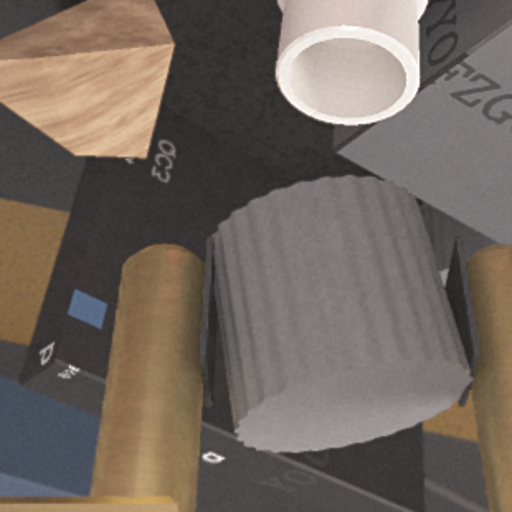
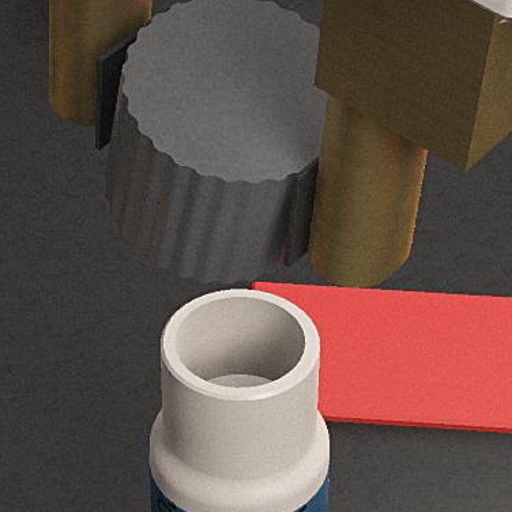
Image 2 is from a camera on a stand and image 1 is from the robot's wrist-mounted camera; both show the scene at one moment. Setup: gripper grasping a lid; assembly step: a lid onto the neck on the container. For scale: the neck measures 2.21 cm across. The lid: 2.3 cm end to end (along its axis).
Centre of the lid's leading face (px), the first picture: (314, 233)
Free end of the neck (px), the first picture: (347, 79)
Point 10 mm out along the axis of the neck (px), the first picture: (344, 130)
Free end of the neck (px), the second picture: (240, 341)
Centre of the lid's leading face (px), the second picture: (213, 190)
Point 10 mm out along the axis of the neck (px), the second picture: (240, 288)
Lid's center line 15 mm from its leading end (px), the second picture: (229, 123)
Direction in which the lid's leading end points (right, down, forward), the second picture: [-0.14, 0.51, 0.85]
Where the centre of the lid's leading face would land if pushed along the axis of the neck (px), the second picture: (214, 336)
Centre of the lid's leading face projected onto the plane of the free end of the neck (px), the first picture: (325, 85)
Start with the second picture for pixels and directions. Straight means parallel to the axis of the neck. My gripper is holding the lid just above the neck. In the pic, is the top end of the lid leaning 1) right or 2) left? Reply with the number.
1
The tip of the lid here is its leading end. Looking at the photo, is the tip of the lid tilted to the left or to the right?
To the left.
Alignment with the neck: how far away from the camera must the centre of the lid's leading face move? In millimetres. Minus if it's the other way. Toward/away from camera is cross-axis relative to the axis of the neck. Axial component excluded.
-0.9
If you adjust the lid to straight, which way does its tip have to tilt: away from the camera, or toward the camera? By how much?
Toward the camera, 15.2 degrees
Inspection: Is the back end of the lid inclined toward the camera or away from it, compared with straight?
The back end is inclined 15.2° toward the camera.
